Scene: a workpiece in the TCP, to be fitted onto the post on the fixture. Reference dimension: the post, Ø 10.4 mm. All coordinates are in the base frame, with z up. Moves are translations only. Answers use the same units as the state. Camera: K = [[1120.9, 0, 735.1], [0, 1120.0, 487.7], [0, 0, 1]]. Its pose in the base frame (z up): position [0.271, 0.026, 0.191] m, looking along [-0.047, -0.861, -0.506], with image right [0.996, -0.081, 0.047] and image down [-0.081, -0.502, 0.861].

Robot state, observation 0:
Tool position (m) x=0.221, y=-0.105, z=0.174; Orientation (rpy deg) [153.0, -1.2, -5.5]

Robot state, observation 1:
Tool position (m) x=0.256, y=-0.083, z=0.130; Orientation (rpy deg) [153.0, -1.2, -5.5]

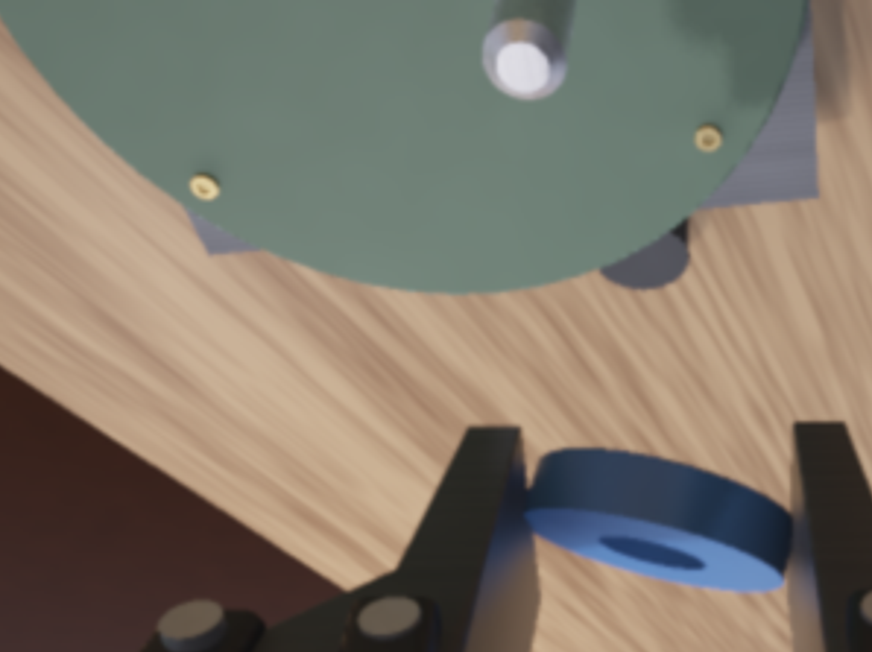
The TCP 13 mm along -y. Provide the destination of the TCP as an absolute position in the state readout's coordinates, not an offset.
x=0.256, y=-0.096, z=0.130

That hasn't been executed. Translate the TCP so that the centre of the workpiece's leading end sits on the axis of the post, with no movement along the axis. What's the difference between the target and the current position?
x=-0.015, y=0.027, z=-0.006
